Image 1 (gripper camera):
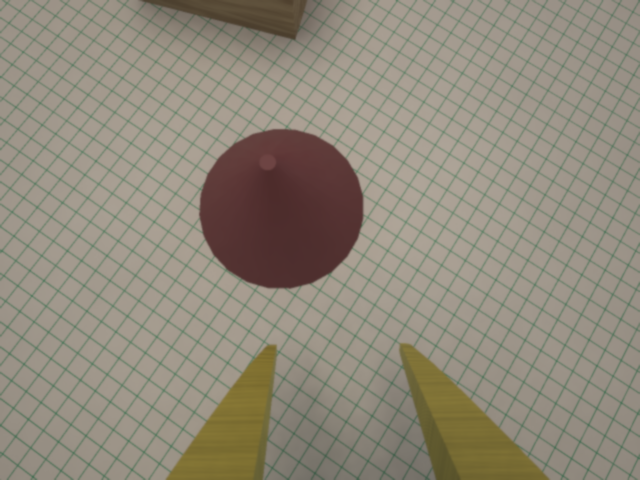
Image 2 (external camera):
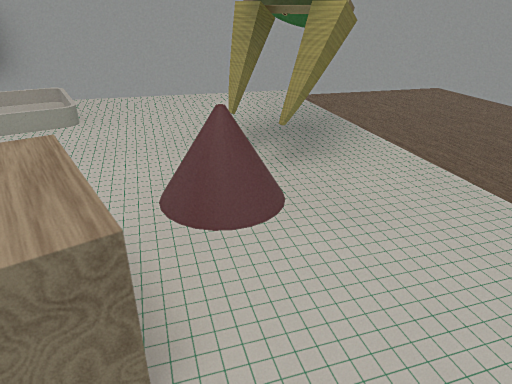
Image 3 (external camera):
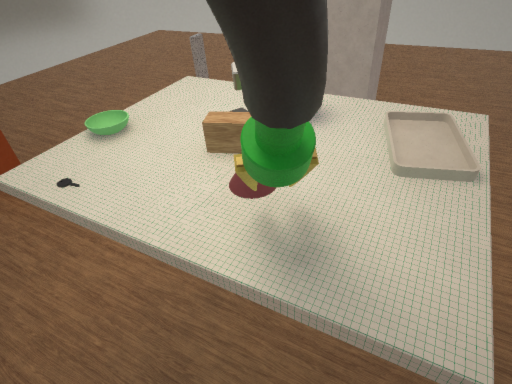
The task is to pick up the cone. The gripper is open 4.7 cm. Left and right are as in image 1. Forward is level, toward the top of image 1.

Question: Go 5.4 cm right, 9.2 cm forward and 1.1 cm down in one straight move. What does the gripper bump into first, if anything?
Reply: Nothing
